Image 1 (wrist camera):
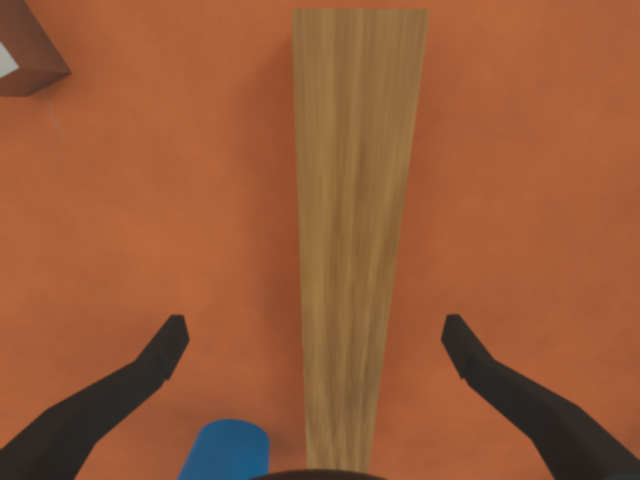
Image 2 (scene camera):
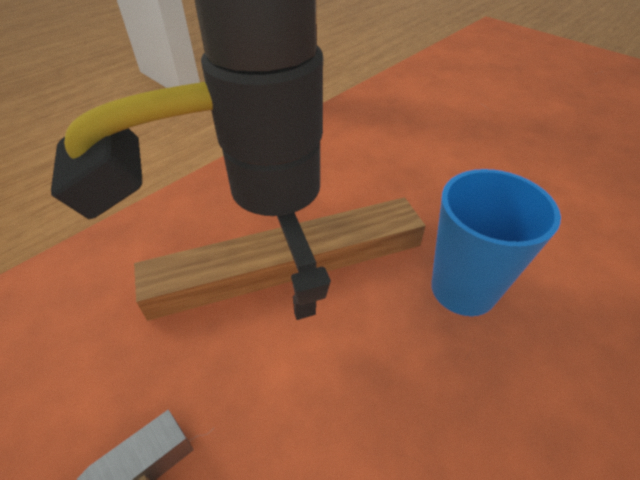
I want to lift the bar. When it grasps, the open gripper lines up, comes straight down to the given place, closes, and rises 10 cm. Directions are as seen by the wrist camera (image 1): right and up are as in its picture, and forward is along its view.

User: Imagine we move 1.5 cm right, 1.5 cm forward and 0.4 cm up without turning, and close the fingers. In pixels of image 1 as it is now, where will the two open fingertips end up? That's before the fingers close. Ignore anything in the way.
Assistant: (233, 310) and (461, 309)

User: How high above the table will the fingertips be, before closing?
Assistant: 1.4 cm

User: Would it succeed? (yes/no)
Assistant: yes

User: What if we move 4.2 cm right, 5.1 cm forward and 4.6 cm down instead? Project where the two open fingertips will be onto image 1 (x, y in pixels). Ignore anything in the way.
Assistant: (297, 378) and (476, 377)
